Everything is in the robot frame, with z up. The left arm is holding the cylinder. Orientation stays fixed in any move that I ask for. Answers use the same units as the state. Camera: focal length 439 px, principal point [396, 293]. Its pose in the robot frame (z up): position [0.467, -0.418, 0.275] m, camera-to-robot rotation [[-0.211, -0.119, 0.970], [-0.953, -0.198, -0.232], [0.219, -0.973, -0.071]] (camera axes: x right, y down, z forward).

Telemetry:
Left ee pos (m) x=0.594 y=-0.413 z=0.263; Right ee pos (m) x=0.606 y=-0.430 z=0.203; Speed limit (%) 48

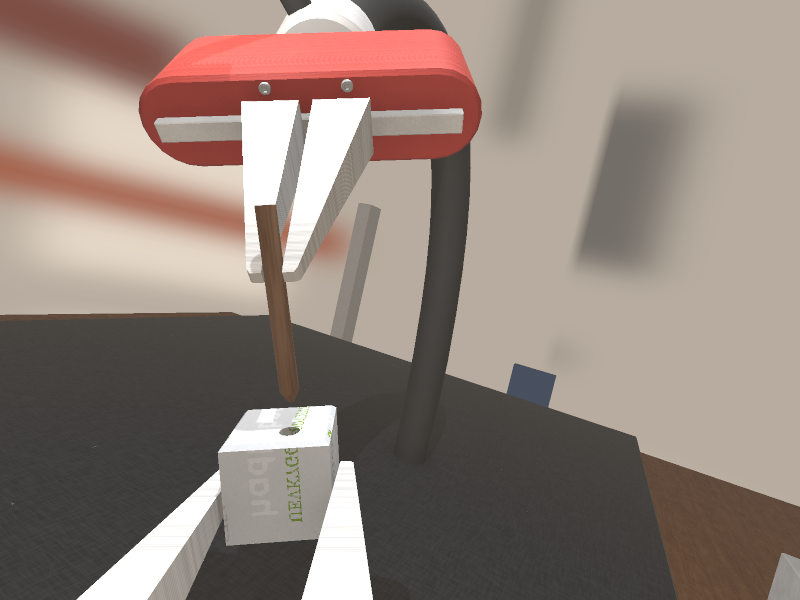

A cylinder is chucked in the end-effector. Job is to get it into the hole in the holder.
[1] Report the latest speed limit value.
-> 48%
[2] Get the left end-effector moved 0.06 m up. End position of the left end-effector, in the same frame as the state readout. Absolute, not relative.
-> x=0.594 y=-0.413 z=0.323
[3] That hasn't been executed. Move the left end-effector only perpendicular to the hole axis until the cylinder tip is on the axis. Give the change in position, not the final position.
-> x=-0.003 y=0.001 z=0.000
